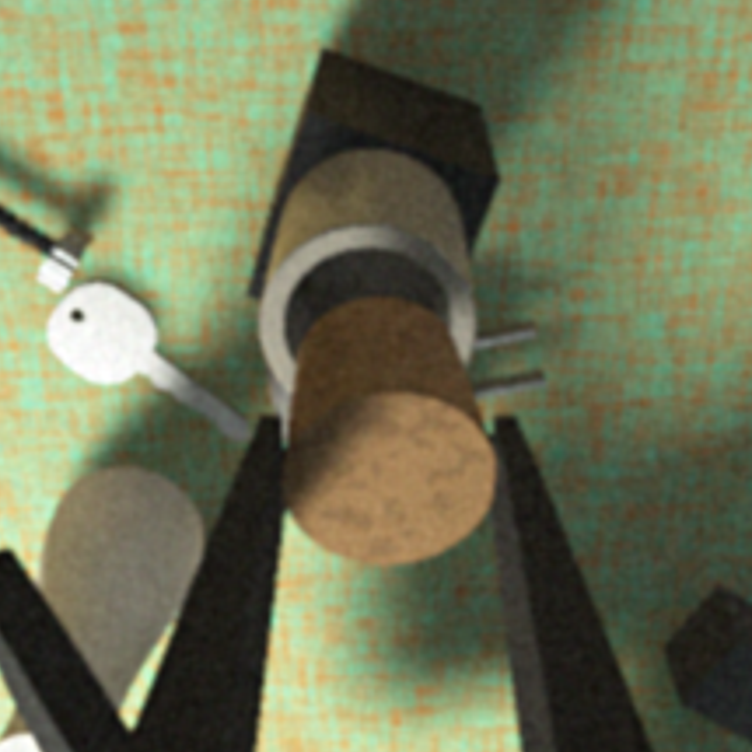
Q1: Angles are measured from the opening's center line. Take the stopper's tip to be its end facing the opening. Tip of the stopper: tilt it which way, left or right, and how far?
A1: 3.6° to the right
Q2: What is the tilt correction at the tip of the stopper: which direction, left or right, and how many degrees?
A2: Right, 3.6°
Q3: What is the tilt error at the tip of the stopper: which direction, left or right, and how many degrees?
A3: Left, 3.6°
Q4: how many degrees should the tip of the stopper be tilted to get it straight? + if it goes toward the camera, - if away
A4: -7.6°
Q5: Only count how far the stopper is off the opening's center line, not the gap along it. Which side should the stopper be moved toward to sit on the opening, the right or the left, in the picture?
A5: left
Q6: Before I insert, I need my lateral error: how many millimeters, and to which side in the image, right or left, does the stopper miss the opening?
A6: 2 mm, right
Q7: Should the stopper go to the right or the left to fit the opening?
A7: It should go to the left.
